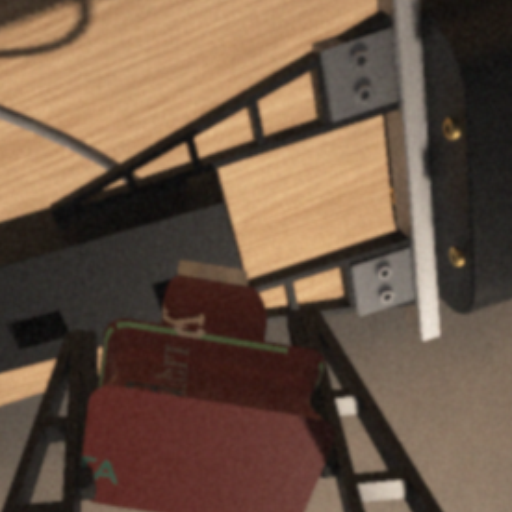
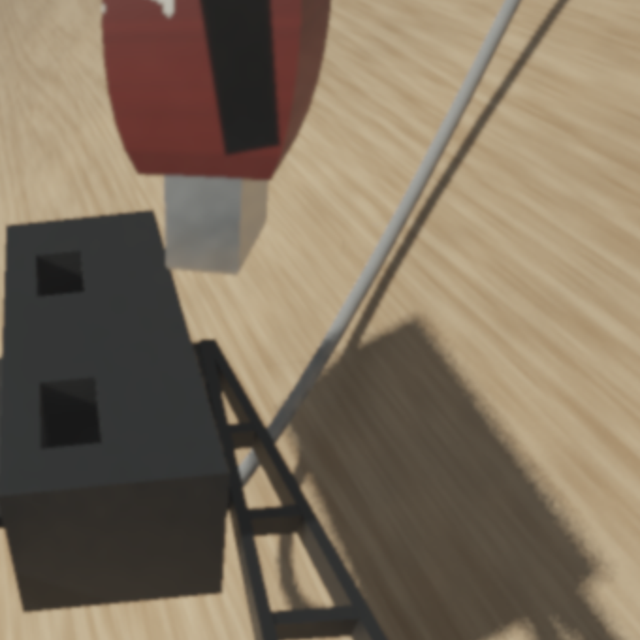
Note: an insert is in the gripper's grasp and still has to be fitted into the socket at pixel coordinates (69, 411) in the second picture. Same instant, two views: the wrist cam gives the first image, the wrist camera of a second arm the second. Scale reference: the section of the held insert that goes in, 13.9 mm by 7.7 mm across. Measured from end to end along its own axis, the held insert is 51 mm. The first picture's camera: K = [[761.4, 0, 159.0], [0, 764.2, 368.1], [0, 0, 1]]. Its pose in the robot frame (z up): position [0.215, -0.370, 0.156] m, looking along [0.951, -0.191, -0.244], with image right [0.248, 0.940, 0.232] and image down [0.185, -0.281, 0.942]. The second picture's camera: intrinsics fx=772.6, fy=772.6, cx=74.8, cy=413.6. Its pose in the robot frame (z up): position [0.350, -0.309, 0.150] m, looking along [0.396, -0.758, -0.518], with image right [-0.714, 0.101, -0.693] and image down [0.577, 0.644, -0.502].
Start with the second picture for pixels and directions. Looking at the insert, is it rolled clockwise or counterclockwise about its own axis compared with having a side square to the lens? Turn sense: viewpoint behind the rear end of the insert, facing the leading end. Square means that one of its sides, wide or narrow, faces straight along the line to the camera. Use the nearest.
clockwise
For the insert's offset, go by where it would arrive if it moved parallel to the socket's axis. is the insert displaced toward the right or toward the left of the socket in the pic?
toward the right
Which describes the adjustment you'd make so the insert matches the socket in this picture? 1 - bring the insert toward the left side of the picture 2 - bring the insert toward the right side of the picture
1
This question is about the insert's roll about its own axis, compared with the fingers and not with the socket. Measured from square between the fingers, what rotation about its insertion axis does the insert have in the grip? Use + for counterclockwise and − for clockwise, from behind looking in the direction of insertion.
-14°
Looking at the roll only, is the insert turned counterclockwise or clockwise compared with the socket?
clockwise
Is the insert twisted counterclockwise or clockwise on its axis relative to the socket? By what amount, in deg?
clockwise, 25 deg
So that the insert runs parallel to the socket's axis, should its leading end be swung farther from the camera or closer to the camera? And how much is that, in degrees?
farther, 6 deg
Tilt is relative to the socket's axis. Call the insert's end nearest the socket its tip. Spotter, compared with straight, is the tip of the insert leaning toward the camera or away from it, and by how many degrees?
Toward the camera, 6°
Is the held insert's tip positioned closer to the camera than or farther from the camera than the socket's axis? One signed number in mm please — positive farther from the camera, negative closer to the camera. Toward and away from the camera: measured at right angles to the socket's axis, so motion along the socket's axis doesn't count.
-8
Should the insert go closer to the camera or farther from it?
Farther
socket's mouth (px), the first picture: [184, 290]
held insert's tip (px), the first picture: [209, 280]
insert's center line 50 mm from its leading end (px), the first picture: [201, 458]
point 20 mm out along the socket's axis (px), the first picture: [188, 336]
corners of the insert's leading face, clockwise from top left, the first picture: [180, 259], [245, 270], [237, 300], [175, 290]
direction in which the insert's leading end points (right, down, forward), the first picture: [0.08, -0.63, 0.77]
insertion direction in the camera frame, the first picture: [-0.02, -0.61, 0.79]
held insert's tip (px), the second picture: [218, 247]
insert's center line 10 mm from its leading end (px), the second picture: [219, 156]
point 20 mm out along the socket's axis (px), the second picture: [55, 293]
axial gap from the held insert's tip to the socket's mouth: 29 mm
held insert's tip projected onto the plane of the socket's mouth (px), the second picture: [211, 441]
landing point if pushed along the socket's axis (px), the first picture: [200, 214]
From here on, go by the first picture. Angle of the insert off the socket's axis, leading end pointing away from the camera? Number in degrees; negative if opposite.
-1
